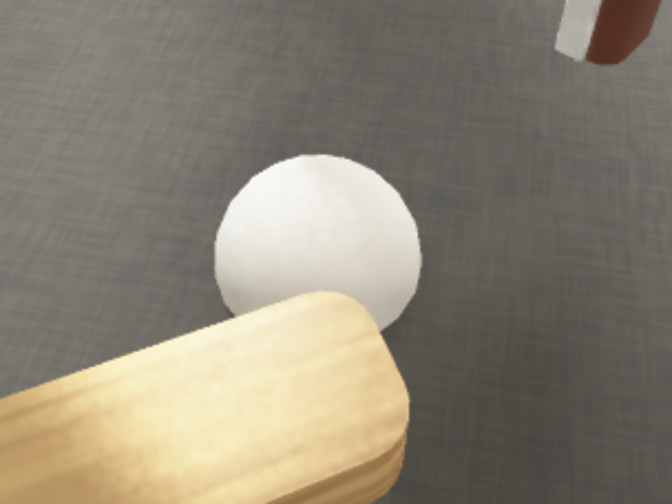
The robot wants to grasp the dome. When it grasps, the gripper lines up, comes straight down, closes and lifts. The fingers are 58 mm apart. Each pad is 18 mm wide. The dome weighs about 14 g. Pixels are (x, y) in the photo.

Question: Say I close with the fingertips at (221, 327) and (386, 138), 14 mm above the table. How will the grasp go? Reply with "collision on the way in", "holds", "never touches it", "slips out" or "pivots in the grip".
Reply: slips out
